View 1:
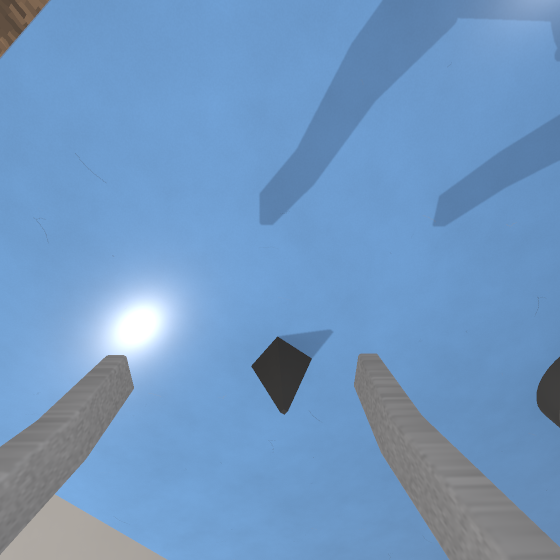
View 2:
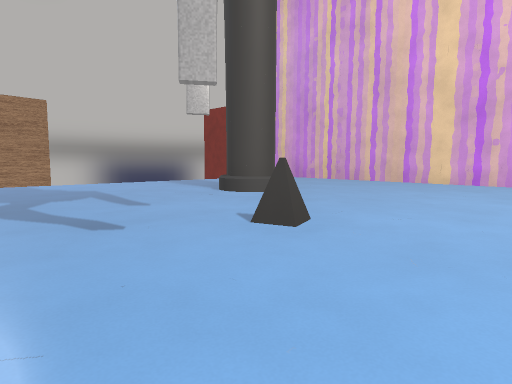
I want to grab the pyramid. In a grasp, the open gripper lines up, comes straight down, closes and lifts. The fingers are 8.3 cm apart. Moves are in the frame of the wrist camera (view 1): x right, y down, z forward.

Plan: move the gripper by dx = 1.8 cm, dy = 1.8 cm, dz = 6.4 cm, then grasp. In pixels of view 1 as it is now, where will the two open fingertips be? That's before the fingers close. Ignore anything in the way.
[221, 364] and [354, 362]

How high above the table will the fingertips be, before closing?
1.9 cm

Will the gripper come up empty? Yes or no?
Yes

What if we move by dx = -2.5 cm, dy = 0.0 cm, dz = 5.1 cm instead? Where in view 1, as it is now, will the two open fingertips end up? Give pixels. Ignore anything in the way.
[139, 339] and [285, 338]

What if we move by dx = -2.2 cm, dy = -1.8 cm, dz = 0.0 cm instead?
[68, 323] and [295, 323]
